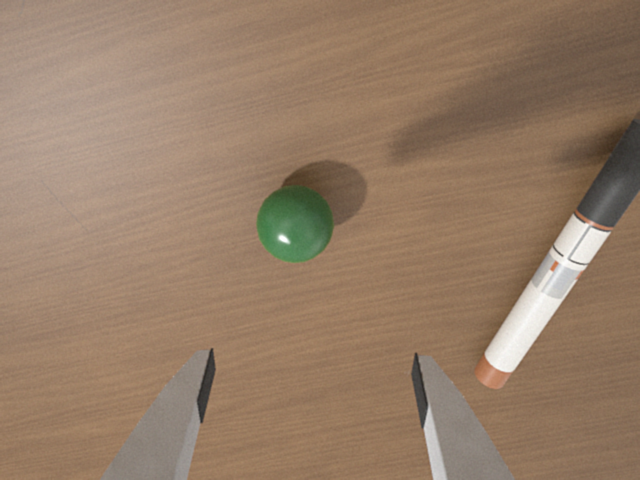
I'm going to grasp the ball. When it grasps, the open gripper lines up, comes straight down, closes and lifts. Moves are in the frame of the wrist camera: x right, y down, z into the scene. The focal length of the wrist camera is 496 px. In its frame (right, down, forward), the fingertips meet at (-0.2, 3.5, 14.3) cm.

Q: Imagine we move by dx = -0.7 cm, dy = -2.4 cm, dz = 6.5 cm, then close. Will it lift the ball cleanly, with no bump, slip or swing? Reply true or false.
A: false

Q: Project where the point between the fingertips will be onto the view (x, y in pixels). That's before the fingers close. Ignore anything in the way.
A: (299, 266)

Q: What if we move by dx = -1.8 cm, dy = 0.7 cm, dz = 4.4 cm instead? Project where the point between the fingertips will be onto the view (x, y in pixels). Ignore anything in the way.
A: (267, 352)

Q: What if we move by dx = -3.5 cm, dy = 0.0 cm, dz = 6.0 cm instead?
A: (230, 325)

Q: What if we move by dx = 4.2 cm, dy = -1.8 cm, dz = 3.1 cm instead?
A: (433, 287)

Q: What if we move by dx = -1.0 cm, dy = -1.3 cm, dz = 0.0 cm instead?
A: (279, 316)
